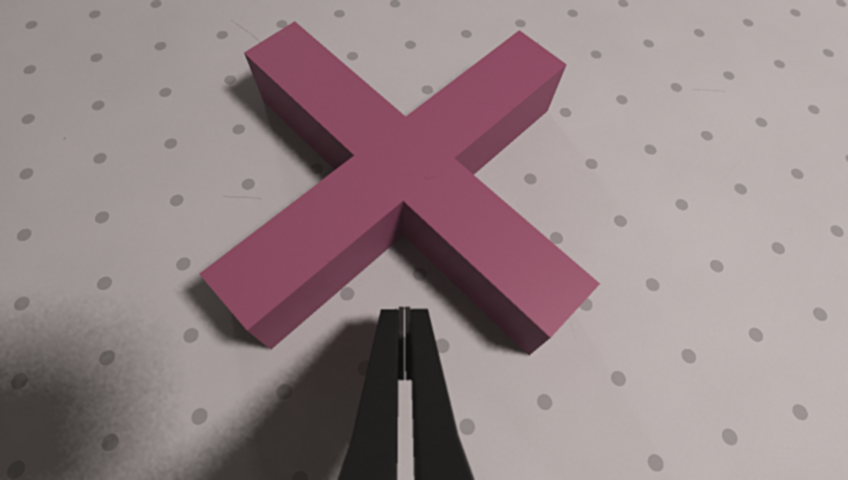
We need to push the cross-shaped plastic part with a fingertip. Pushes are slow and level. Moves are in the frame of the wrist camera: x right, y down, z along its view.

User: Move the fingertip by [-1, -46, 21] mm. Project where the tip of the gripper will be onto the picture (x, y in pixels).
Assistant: [404, 174]

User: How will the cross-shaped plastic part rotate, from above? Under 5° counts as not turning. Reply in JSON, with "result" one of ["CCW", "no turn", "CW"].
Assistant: {"result": "no turn"}

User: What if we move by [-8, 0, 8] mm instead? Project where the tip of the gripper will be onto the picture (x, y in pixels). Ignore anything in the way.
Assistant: [377, 323]
